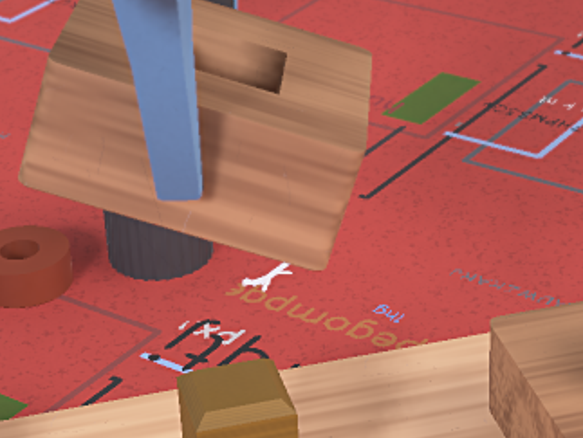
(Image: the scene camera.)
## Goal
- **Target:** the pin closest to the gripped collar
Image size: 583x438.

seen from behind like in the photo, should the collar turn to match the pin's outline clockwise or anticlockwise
anticlockwise
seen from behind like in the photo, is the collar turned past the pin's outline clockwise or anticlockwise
clockwise
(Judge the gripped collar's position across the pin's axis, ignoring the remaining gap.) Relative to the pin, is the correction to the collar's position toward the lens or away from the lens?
Toward the lens
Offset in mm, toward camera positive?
-3 mm
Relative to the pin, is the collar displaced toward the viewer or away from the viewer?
Away from the viewer
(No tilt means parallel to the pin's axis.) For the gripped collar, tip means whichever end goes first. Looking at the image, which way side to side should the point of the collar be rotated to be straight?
Right
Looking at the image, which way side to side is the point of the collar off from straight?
Left
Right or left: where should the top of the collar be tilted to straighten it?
left
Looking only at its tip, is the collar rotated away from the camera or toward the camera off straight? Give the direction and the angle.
Toward the camera, 3°
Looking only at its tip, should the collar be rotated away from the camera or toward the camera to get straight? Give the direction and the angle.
Away from the camera, 3°
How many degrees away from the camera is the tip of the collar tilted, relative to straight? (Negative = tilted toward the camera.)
-3°
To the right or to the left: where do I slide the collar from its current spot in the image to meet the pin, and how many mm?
To the right, 4 mm
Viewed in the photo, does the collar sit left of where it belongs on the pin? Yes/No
Yes
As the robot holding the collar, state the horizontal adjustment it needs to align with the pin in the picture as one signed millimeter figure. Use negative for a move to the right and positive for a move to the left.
-4 mm
